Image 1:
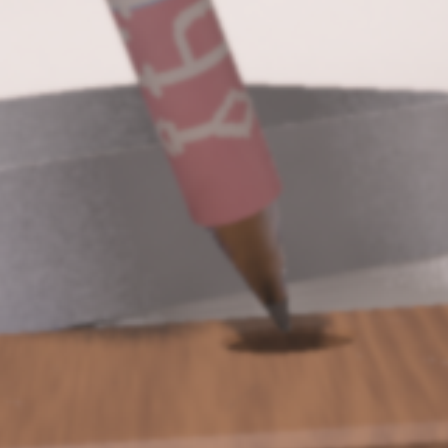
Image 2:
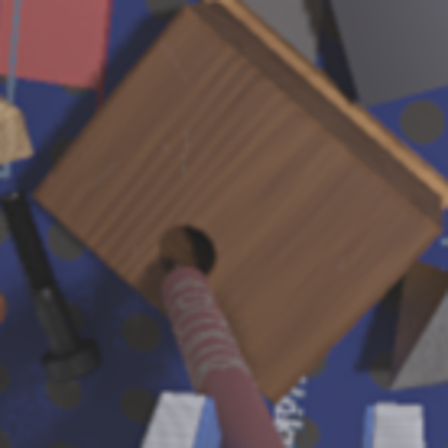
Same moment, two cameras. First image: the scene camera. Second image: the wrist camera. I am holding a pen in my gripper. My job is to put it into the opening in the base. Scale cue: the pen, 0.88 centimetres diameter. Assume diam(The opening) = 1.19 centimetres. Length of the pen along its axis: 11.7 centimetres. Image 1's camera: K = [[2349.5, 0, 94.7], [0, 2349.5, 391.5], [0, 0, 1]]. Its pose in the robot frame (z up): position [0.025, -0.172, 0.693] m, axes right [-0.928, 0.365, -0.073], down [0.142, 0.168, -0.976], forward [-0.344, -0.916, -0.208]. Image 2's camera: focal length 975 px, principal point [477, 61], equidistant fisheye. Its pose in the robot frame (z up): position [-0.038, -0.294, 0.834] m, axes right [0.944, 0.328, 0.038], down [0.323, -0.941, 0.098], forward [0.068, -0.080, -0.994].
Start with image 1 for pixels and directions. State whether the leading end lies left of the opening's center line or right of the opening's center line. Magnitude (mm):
0.3 mm left
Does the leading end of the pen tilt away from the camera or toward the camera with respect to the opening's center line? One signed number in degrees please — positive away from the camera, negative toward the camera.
15
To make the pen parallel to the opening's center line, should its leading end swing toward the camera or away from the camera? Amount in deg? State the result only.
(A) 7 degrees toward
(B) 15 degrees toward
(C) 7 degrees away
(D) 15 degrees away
B
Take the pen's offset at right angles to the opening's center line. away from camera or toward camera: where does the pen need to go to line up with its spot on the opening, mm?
toward camera, 3.2 mm
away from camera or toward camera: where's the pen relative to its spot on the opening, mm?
away from camera, 3.2 mm
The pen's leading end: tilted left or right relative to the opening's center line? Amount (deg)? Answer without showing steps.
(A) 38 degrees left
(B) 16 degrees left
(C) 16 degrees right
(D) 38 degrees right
C
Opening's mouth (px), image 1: [289, 339]
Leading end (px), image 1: [286, 329]
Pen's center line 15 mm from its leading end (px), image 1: [232, 190]
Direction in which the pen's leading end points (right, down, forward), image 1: [0.36, 0.84, 0.41]
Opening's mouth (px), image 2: [186, 254]
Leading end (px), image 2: [176, 266]
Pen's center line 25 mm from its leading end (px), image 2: [193, 310]
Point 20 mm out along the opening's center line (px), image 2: [159, 286]
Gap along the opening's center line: 0.3 mm
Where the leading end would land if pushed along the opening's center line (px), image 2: [177, 265]
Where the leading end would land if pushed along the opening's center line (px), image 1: [286, 333]
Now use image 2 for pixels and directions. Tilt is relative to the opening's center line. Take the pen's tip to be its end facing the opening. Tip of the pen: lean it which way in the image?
Right
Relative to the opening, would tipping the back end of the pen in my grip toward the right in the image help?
No
